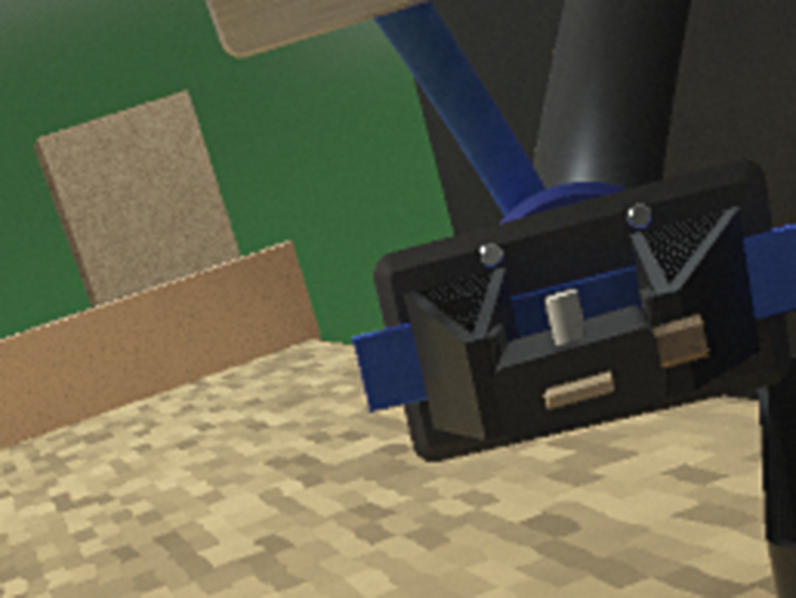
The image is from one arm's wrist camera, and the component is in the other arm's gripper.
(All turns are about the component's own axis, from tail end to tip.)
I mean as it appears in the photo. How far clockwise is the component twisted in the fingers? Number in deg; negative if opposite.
-2
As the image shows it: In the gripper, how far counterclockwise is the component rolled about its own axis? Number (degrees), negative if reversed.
+2
